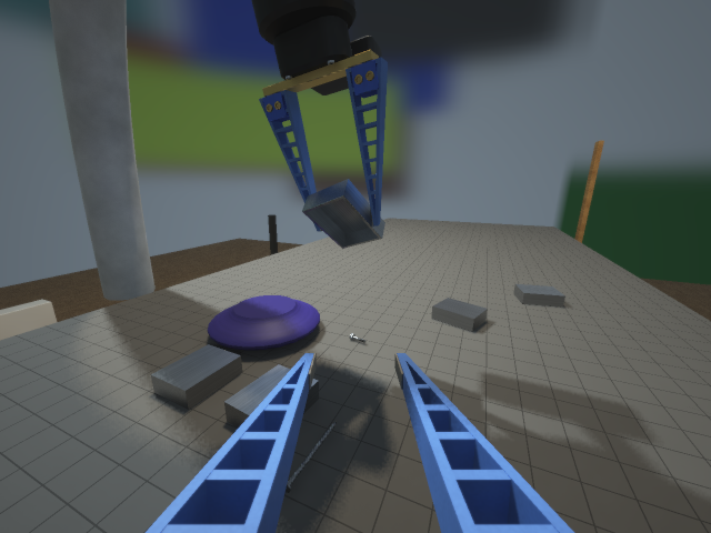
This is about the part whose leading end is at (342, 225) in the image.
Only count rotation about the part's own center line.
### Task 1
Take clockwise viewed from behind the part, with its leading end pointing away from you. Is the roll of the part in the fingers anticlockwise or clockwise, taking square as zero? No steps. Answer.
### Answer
clockwise

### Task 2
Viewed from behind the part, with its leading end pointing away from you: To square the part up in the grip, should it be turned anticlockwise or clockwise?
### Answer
anticlockwise

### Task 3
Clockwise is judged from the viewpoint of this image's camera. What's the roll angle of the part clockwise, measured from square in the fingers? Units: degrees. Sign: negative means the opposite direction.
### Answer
-14
